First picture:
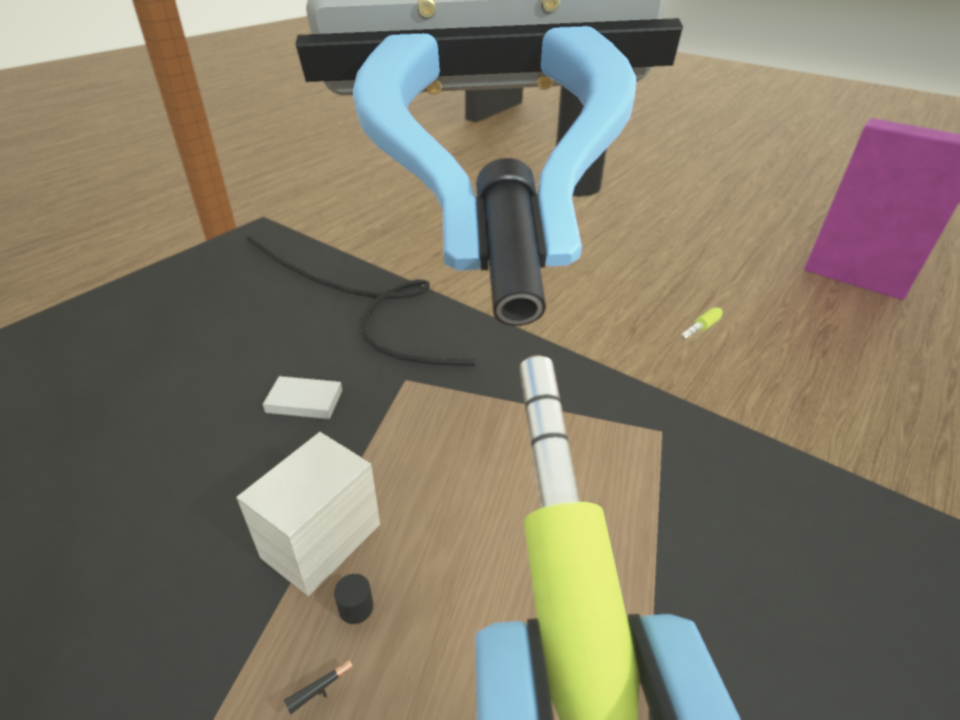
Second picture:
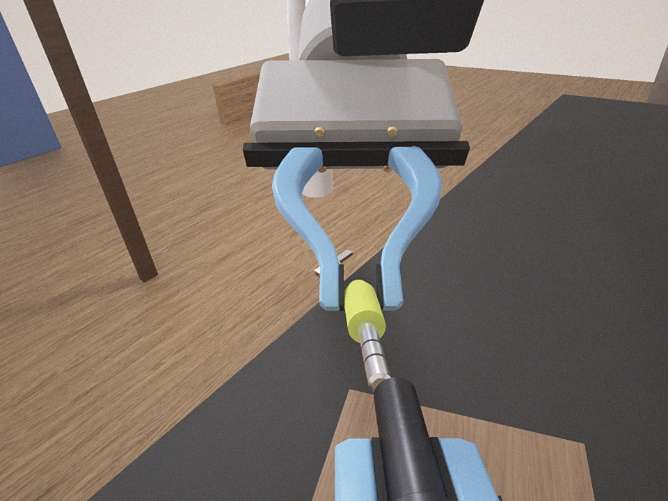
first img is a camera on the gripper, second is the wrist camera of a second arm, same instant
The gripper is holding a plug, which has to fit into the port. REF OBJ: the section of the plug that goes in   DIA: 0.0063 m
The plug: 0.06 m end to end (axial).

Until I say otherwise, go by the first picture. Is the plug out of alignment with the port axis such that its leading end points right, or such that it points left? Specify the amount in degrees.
Left, 3°

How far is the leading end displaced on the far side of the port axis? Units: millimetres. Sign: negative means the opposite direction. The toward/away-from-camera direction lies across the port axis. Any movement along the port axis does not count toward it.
+4.6

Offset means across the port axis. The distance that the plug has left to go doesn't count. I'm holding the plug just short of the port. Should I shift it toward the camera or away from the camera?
I should shift it toward the camera.

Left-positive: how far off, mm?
-1.8 mm

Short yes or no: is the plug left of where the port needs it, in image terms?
No
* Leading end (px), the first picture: (535, 362)
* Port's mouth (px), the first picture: (519, 309)
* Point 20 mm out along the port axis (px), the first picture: (529, 399)
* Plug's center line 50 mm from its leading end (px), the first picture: (588, 657)
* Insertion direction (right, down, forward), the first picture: [-0.05, -0.82, 0.57]
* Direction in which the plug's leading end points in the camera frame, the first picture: [-0.09, -0.82, 0.57]
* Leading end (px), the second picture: (380, 385)
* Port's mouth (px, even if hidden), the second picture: (394, 395)
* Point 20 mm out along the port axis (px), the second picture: (385, 348)
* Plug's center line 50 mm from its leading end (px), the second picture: (360, 300)
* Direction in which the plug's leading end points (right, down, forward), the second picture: [0.04, 0.33, -0.94]
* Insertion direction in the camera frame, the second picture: [0.00, 0.33, -0.94]
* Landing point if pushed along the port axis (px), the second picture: (384, 410)
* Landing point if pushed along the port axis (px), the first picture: (530, 323)
